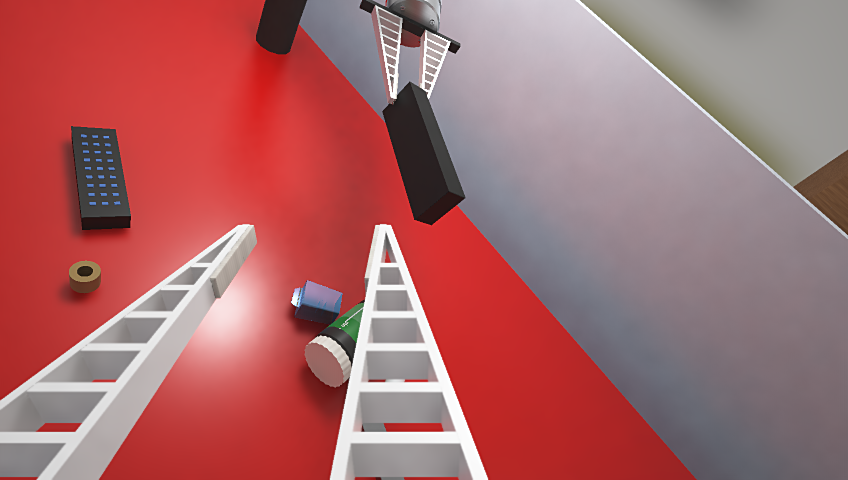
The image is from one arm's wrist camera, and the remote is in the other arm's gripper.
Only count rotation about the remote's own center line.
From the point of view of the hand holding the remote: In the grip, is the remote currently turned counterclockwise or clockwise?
Counterclockwise

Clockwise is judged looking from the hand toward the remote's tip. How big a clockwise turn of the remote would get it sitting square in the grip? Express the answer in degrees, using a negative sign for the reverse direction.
15.1

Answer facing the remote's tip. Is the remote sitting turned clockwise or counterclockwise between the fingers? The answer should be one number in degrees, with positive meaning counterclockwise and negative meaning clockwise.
-15.1

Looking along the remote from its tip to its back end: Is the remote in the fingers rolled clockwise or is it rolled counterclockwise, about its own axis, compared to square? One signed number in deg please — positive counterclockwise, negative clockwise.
-15.1
